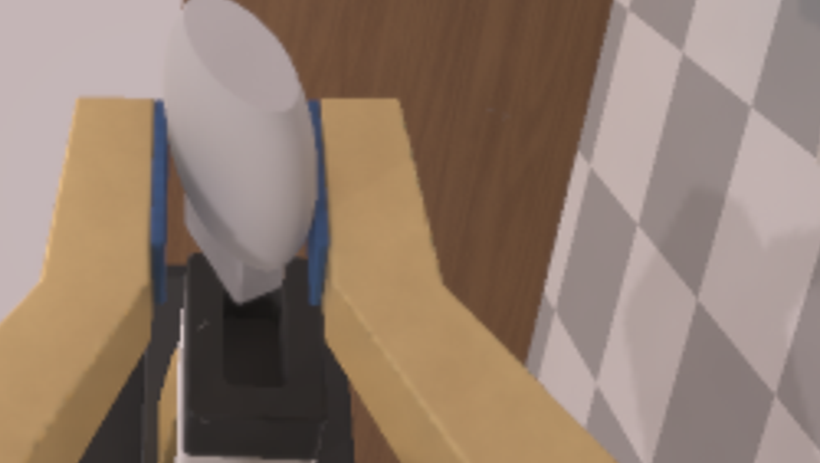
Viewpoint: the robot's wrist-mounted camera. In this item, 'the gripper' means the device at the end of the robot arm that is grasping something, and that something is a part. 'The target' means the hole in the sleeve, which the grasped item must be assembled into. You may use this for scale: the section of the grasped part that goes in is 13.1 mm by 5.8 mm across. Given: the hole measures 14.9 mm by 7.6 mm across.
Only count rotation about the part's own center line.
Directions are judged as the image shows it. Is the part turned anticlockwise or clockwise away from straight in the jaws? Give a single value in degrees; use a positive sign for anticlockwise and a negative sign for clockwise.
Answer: 27
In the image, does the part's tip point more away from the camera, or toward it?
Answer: away
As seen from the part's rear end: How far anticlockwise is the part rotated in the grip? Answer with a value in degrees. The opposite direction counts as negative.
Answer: 27
